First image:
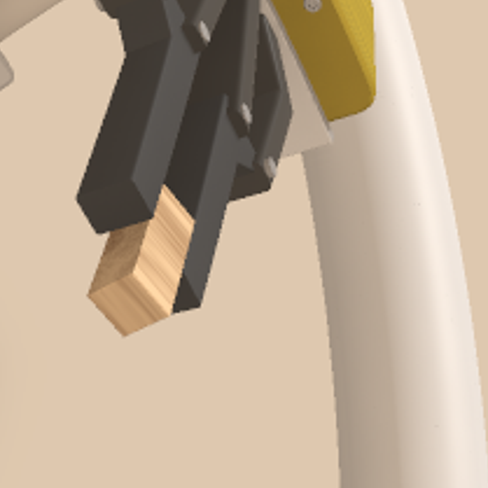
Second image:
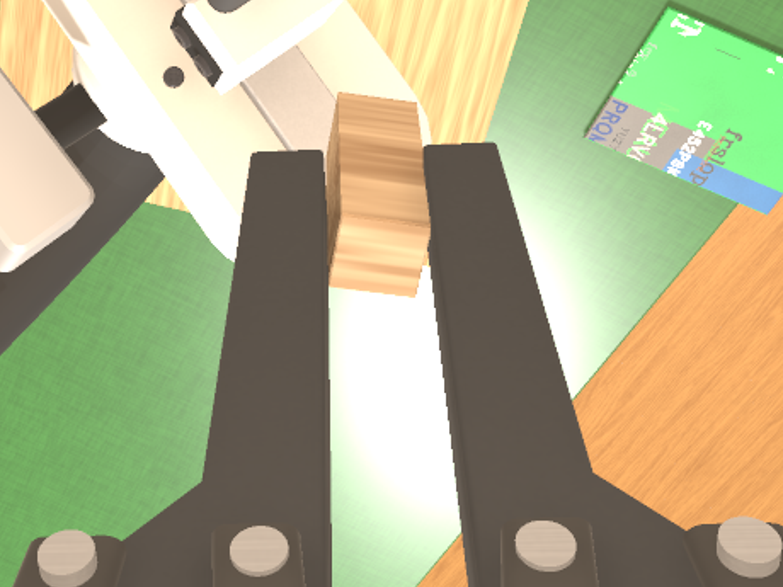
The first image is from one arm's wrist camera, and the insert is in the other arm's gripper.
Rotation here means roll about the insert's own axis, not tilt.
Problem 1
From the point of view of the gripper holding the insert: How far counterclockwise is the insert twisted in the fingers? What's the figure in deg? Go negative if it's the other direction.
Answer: -12

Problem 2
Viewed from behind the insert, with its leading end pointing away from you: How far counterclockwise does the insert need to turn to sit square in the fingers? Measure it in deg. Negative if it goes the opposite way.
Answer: 12

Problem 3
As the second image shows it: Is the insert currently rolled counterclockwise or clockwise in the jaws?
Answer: Clockwise

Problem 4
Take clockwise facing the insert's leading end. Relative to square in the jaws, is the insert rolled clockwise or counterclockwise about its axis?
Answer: Counterclockwise
